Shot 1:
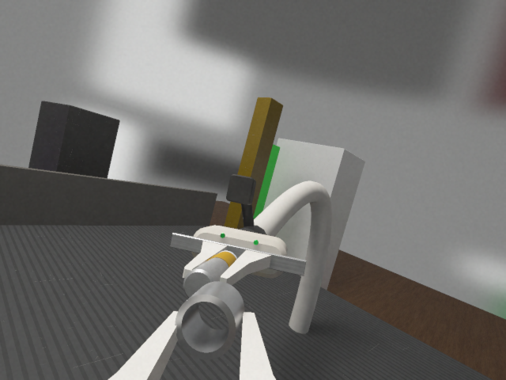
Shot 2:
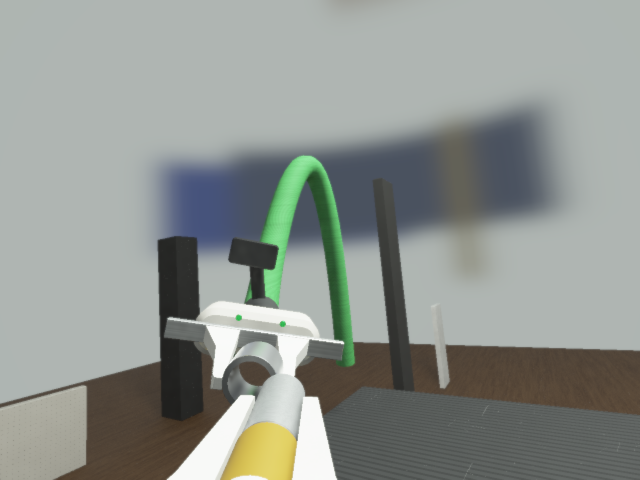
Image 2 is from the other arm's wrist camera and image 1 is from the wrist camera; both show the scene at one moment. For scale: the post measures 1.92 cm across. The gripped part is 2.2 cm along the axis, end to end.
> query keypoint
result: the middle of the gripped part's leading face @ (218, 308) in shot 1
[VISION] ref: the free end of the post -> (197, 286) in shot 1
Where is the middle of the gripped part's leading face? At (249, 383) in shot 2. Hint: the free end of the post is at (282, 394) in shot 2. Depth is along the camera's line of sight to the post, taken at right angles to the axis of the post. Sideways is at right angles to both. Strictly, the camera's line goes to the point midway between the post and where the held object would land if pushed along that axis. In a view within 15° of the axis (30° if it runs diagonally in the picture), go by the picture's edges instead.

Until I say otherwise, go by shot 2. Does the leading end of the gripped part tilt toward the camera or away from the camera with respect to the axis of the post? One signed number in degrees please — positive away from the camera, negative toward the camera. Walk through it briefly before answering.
Leading end at (249, 383)
20 mm back along its center line: (258, 367)
If it were straight, that would be at (258, 367)
The difference has a component of 0.0 px away from the camera
At about 1.87 px/mm, that's 0.0 / 1.87 = 0.0 mm
Its back end leans asin(0.0 / 20) = 0° that way
=> 0

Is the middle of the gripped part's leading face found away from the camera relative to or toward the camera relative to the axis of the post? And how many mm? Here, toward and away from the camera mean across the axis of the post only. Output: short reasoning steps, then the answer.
Shot 2: leading end at (249, 383), post at (282, 394)
Shot 1: leading end at (218, 308), post at (197, 286)
Let g be the gap along the axis, d the offset away from shot 2's camera, and s the offset to the right in shot 2
s ≈ -15.6 mm
In shot 2 it looks 0.9 mm out along the axis: 0.43 g - 0.9 d - 0.1 s = 0.9
In shot 1 it looks -1.8 mm out along the axis: 0.42 g + 0.44 d + 0.79 s = -1.8
Solving: g = 16.2 mm, d = 8.5 mm
=> 8.5 mm away

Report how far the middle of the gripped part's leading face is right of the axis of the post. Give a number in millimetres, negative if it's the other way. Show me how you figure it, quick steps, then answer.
Leading end at (249, 383), post at (282, 394)
Gap along the axis ≈ 16.2 mm
Pushed straight on, it lands at (241, 399)
Its miss has a component of 36.7 px left
Scale that way ≈ 2.35 px/mm
Offset = 36.7 / 2.35 = 15.6 mm
=> -15.6
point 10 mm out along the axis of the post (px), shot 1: (191, 291)
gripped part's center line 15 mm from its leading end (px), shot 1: (209, 320)
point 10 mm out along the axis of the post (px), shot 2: (285, 384)
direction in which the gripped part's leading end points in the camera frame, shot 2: [-0.01, 0.00, -1.00]
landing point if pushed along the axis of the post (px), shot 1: (226, 297)

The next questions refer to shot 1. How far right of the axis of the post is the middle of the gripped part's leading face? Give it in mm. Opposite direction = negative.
+16.9

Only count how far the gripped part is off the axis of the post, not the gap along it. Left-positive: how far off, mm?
-16.9 mm
